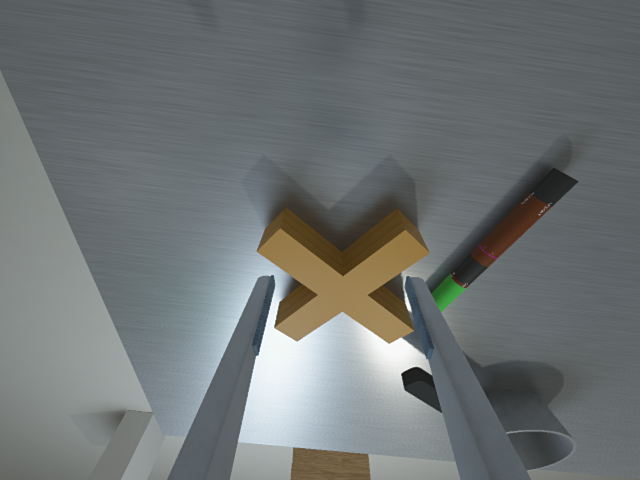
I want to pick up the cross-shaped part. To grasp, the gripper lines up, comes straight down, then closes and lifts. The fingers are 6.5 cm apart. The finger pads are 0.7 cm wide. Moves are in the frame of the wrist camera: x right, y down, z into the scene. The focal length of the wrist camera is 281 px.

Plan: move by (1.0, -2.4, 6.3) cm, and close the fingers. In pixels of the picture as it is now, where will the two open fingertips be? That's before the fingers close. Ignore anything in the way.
(302, 235) and (391, 235)

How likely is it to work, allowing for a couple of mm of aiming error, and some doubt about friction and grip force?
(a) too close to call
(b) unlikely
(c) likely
b

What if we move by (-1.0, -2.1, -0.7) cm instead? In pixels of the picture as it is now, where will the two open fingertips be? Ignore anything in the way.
(252, 237) and (388, 237)

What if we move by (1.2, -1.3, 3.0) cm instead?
(301, 251) and (409, 252)

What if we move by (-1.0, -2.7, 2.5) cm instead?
(264, 229) and (374, 229)

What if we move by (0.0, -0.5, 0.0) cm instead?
(274, 271) and (405, 272)

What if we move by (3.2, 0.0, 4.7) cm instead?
(333, 270) and (431, 270)

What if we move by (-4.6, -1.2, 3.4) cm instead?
(209, 252) and (313, 253)

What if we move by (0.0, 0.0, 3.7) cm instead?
(284, 271) and (387, 272)
